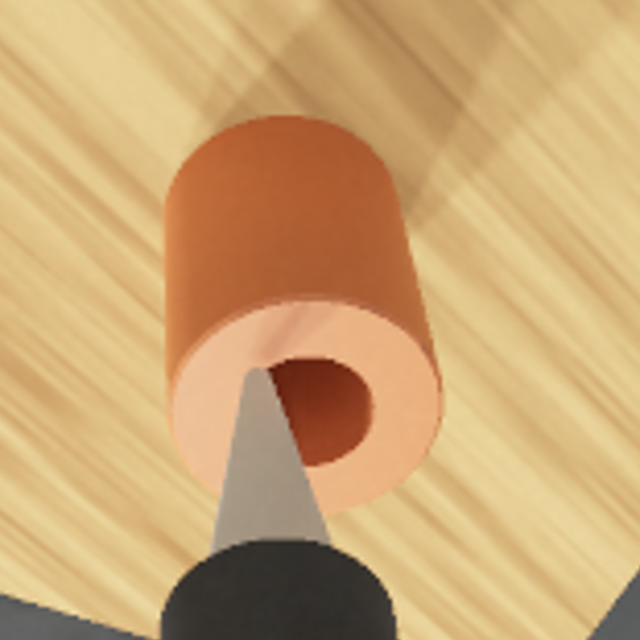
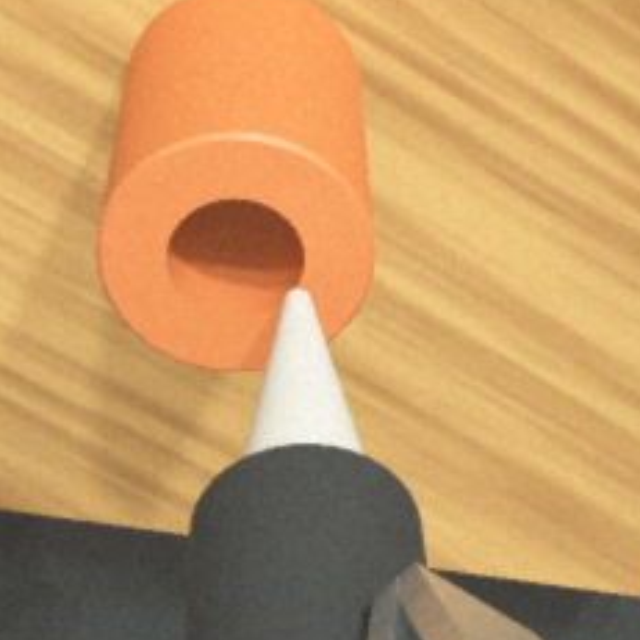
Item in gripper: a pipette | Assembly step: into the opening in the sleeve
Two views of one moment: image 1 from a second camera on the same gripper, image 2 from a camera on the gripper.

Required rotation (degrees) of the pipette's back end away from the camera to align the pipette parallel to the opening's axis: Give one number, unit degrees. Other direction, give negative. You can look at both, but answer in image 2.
-1
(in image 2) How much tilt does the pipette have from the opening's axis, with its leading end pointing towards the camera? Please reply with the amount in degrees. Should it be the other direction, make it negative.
1
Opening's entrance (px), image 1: [305, 413]
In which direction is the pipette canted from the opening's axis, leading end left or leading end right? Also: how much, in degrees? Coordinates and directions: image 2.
Left, 1 degree
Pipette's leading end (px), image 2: [297, 300]
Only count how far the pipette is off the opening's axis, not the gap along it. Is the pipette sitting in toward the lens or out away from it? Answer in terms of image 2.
out
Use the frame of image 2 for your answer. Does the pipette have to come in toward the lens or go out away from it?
in
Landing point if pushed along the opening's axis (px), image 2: [297, 293]
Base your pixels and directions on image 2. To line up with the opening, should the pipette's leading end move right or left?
Left
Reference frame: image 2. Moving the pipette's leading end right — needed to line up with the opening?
No
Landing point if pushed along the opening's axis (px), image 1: [256, 370]
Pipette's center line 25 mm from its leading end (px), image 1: [276, 612]
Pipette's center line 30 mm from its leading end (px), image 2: [306, 574]
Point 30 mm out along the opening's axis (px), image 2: [223, 520]
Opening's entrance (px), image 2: [235, 259]
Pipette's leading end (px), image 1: [257, 378]
